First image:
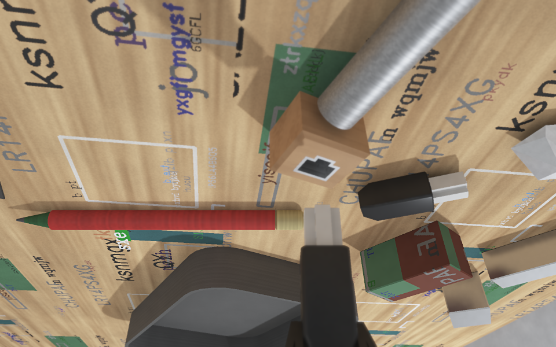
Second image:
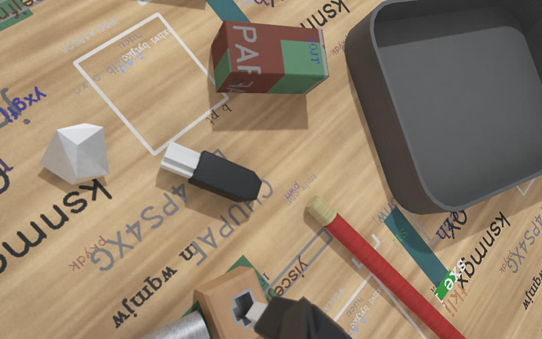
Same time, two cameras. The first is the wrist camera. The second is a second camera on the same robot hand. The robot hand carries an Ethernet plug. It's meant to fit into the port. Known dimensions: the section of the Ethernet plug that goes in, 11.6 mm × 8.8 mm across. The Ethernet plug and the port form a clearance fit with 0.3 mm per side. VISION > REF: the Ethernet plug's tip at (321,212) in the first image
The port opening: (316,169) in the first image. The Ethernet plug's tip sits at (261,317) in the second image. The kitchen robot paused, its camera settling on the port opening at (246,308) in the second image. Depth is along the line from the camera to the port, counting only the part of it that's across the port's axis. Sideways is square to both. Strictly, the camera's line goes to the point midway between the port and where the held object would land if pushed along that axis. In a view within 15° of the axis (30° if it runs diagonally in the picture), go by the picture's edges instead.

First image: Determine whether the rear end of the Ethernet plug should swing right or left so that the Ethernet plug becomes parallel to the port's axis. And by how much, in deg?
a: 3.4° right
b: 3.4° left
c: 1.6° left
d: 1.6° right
d
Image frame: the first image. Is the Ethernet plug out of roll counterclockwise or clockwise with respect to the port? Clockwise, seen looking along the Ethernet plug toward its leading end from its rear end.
counterclockwise
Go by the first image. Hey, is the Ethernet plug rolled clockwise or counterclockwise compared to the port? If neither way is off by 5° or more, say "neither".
counterclockwise
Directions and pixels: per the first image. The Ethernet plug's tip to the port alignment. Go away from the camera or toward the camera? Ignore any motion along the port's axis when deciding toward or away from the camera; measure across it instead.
away
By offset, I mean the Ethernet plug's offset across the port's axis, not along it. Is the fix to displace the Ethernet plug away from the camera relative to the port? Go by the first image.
Yes
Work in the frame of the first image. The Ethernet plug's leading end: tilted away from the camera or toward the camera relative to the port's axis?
toward
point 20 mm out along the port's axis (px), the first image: (320,216)
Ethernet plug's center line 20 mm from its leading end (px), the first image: (324,268)
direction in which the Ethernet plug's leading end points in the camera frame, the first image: [0.01, -0.83, 0.56]
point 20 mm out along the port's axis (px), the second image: (263,316)
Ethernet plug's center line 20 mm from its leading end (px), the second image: (284,326)
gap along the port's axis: 19.0 mm
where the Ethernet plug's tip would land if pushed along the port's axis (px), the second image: (245,310)
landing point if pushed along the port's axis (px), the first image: (317,167)
